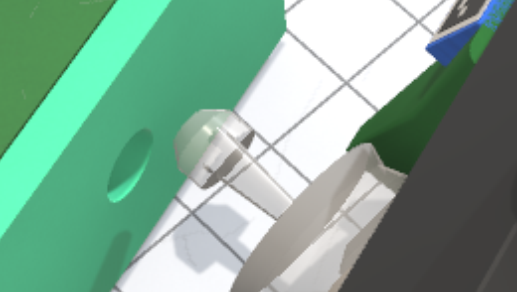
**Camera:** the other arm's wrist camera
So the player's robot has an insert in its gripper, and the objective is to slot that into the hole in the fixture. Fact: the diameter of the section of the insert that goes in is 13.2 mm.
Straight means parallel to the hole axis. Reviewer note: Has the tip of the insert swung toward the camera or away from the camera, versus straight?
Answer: The tip has swung 3° toward the camera.
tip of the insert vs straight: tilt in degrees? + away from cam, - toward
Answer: -3°
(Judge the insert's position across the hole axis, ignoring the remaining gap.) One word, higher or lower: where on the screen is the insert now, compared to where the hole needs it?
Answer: higher
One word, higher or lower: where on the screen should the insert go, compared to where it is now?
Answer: lower
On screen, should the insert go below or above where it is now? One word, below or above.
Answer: below
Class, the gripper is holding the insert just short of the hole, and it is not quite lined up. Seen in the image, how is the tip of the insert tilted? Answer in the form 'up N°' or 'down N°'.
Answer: up 14°
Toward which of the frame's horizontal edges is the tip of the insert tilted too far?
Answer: Toward the top edge
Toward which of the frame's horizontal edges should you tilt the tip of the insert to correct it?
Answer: Toward the bottom edge
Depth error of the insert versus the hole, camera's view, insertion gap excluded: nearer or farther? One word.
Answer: farther
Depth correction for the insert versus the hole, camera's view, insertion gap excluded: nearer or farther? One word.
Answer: nearer
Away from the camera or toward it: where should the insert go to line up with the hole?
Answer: Toward it
